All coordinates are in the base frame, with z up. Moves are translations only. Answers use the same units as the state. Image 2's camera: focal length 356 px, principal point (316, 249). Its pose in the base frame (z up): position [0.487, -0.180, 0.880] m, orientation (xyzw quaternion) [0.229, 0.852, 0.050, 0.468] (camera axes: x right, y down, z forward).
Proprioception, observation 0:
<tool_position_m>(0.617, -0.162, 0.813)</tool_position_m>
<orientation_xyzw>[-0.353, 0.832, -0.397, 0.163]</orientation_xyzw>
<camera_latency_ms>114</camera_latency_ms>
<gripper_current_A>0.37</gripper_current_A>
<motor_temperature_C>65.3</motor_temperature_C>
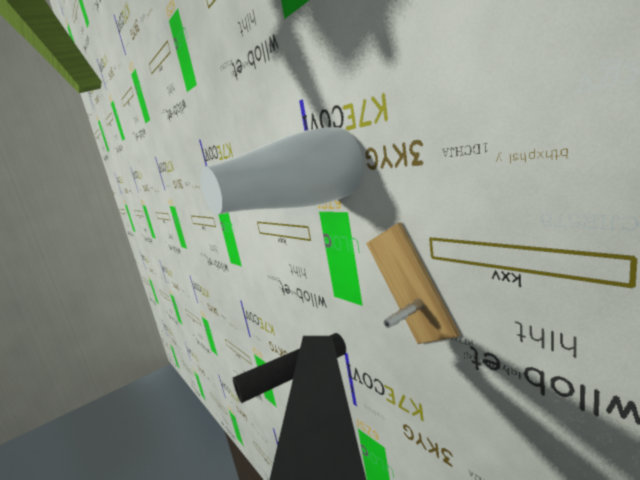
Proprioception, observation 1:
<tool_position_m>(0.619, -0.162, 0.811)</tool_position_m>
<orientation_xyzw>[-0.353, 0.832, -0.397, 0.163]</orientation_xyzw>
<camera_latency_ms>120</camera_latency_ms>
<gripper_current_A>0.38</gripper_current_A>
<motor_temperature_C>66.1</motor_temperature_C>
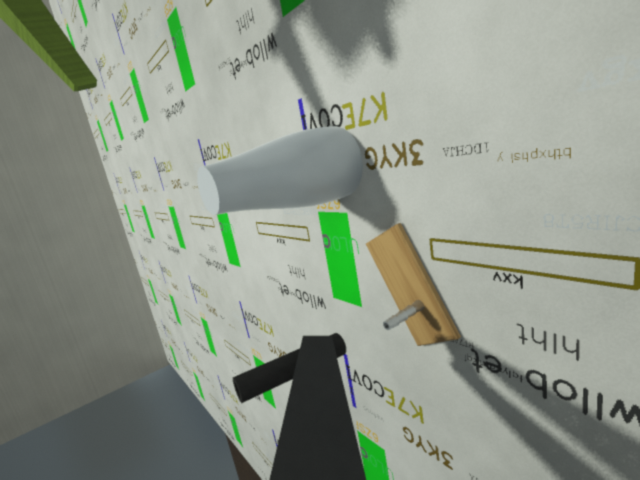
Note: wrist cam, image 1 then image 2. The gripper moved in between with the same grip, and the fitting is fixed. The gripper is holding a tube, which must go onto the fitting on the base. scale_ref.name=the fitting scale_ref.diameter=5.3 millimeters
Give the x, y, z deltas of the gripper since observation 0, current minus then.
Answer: (0.002, 0.000, -0.002)

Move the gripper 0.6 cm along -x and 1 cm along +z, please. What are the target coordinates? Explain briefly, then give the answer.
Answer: Now at (0.619, -0.162, 0.811)
Move by (-0.006, 0.000, 0.010)
x: 0.619 - 0.006 = 0.613
y: -0.162 + 0.000 = -0.162
z: 0.811 + 0.010 = 0.821
So: (0.613, -0.162, 0.821)
